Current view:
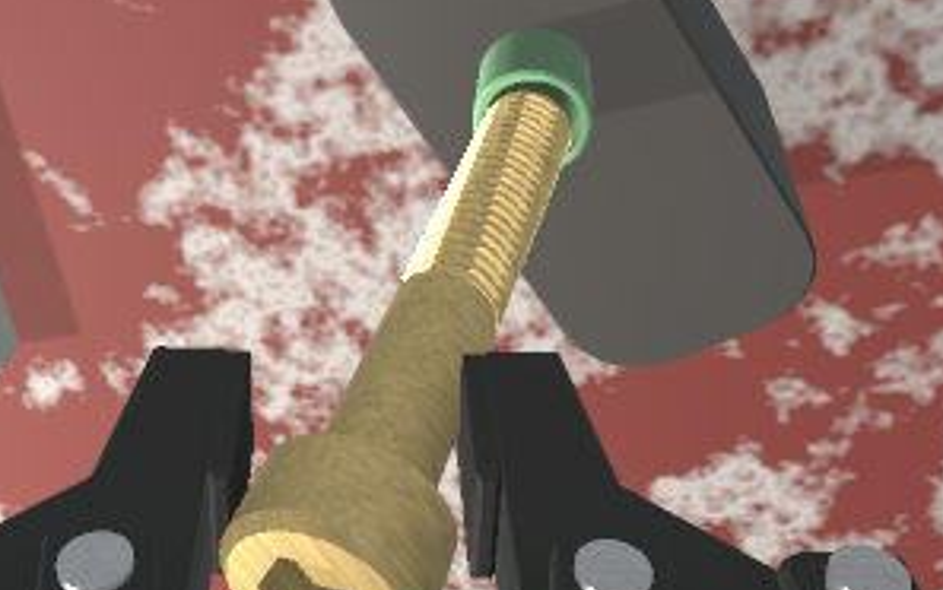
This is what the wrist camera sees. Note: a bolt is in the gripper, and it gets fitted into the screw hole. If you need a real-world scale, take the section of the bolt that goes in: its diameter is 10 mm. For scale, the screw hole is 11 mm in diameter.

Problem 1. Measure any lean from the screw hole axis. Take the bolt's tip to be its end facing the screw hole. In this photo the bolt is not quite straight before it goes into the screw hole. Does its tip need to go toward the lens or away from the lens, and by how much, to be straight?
Away from the lens, 4°
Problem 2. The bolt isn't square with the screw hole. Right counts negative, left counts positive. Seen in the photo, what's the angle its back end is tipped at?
11°
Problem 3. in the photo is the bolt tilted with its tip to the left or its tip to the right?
right
